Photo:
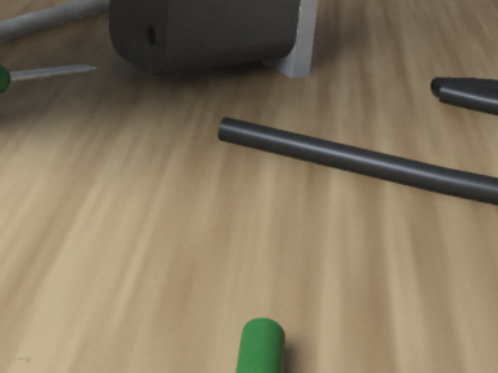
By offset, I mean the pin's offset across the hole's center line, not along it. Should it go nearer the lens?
No
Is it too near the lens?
Yes
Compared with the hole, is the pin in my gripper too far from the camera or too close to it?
It's too close to the camera.
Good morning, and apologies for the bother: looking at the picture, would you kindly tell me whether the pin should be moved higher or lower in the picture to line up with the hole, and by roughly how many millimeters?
Higher, by 8 mm
